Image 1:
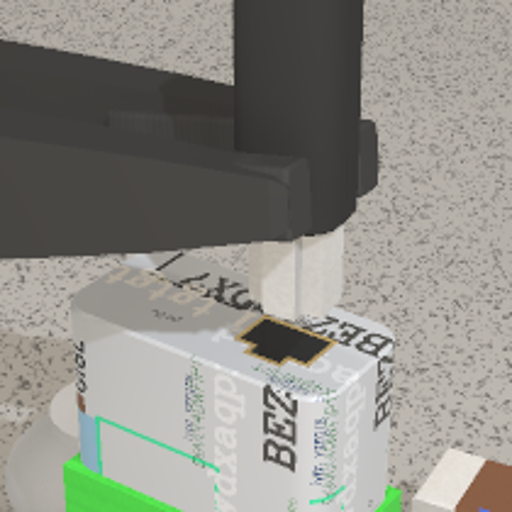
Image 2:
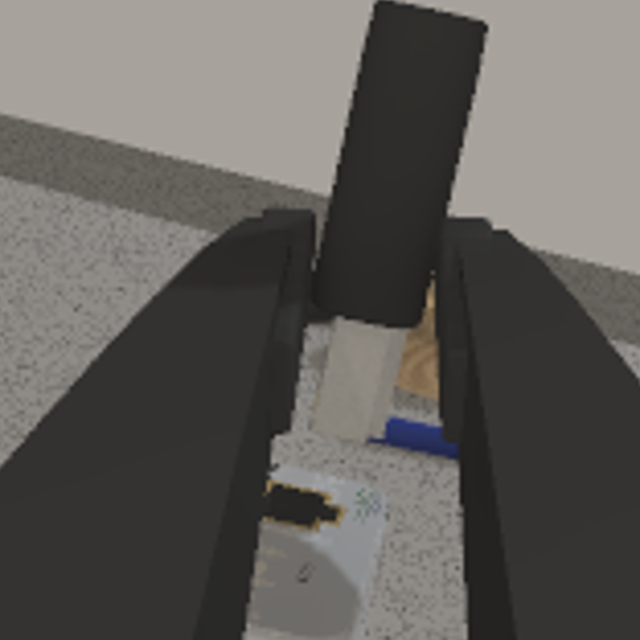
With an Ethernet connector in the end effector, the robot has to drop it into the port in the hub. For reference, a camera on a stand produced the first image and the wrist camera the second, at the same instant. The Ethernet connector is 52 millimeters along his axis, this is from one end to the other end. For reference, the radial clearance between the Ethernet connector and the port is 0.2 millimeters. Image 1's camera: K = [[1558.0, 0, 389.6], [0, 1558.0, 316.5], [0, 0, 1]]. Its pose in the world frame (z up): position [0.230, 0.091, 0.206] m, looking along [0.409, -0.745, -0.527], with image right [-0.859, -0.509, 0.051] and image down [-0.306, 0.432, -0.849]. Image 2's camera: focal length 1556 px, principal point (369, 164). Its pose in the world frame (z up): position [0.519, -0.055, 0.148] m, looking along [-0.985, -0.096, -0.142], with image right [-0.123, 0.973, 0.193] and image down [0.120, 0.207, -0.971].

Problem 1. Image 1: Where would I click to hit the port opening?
(285, 340)
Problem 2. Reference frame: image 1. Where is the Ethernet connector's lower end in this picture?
(295, 300)
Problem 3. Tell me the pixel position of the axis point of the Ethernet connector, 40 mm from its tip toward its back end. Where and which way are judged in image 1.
(298, 41)
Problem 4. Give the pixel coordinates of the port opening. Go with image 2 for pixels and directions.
(292, 505)
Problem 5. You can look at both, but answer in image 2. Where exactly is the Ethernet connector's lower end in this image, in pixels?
(338, 424)
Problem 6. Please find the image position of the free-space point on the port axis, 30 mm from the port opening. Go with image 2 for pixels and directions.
(339, 268)
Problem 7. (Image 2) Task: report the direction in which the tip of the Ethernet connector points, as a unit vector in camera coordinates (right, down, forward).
[-0.21, 0.97, 0.14]
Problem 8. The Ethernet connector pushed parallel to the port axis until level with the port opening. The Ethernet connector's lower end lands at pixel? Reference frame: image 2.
(323, 501)
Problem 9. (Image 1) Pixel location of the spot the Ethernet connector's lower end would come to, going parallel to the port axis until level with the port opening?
(294, 358)
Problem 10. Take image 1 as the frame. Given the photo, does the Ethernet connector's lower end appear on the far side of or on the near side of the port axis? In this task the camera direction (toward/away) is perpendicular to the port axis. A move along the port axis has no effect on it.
near side
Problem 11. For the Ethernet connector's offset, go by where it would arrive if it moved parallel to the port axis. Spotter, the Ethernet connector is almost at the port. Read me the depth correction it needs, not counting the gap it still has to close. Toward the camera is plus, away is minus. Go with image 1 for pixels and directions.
-4.8 mm
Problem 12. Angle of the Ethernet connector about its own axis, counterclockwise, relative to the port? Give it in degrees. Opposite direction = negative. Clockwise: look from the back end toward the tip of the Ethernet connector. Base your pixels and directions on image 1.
7
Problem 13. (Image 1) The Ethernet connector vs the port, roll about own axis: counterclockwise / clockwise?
counterclockwise
